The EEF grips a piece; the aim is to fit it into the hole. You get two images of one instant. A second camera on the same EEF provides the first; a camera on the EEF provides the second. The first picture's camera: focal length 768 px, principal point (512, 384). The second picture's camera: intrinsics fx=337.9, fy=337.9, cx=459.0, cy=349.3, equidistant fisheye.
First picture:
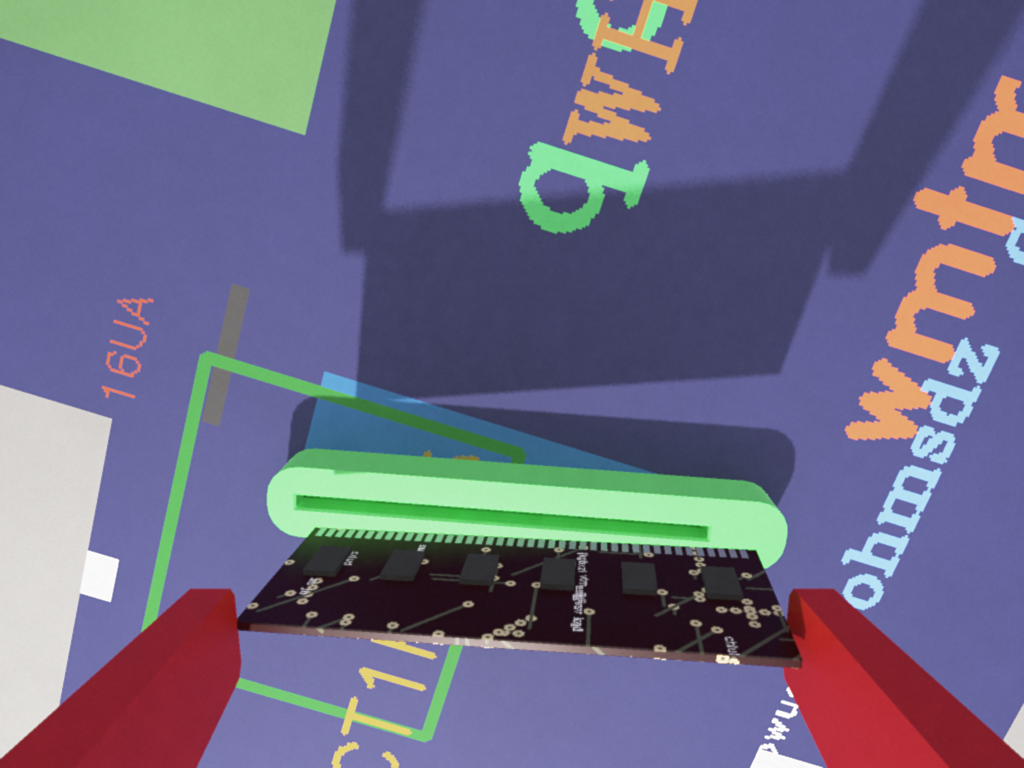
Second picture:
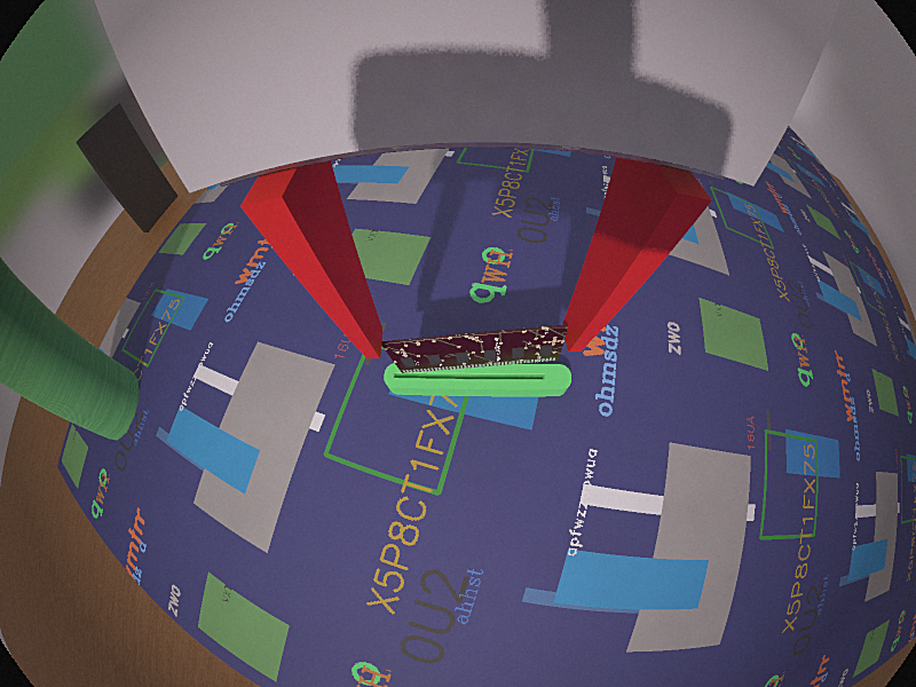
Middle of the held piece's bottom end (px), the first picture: (528, 541)
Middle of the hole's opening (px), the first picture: (501, 517)
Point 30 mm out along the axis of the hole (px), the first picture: (492, 588)
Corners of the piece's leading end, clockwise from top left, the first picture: (325, 527), (745, 548), (744, 556), (325, 534)
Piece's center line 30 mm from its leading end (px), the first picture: (510, 624)
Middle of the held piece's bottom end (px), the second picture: (479, 365)
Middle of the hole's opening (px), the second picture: (468, 376)
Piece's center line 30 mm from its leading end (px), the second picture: (474, 339)
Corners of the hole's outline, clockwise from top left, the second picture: (395, 372), (542, 374), (543, 378), (395, 377)
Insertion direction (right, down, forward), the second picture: [0.05, 0.45, 0.89]
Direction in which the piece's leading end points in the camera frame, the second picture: [0.13, 0.44, 0.89]
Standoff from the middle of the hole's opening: 12.4 mm
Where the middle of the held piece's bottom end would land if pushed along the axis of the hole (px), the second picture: (479, 374)
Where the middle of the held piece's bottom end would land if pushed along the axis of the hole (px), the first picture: (529, 515)

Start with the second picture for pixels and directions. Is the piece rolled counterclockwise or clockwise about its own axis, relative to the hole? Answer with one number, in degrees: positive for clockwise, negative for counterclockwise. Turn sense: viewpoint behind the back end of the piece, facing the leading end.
-4

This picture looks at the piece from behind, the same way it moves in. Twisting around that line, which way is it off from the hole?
Counterclockwise.

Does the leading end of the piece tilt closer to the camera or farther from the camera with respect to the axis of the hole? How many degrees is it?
0°

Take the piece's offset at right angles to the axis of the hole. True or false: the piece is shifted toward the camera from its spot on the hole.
False

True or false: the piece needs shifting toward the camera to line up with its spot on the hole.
True

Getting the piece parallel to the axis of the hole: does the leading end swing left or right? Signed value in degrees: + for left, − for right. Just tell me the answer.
4

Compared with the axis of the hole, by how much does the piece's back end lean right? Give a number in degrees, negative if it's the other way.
-4

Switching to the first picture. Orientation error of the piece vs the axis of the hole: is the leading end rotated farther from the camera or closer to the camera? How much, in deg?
0°

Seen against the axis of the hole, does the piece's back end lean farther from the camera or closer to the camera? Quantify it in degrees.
0°
